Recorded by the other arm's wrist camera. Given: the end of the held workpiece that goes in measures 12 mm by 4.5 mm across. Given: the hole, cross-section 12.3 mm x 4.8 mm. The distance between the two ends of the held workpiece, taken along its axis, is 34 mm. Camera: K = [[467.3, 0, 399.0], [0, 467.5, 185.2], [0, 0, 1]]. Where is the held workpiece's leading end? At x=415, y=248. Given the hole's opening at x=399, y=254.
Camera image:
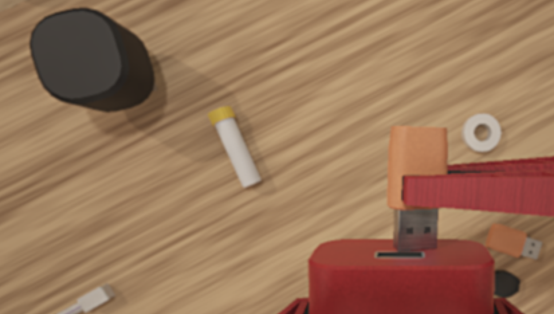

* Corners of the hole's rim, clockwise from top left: x=377, y=252, x=421, y=252, x=422, y=257, x=376, y=257
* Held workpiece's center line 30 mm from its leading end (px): x=418, y=142
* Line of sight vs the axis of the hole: 73°
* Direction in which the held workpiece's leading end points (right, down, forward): [-0.03, 0.99, 0.14]
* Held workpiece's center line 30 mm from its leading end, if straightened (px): x=415, y=142
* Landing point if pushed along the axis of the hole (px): x=415, y=249
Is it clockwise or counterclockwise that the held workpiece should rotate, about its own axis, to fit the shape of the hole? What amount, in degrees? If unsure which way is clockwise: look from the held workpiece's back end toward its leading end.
Clockwise, 20°
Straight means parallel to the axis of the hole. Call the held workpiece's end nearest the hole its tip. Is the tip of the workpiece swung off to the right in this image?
No.
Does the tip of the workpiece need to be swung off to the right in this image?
Yes.
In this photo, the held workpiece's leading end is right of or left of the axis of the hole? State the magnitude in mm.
Right, 4 mm
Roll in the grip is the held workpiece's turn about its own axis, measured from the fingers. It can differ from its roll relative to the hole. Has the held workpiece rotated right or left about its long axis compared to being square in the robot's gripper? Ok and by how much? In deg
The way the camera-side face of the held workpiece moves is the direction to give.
Right, 5°
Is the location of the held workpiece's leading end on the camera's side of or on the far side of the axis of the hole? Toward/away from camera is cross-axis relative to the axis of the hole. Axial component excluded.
Far side
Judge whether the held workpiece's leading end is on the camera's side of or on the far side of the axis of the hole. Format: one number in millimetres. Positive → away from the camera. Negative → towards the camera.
5
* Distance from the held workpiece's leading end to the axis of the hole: 7 mm
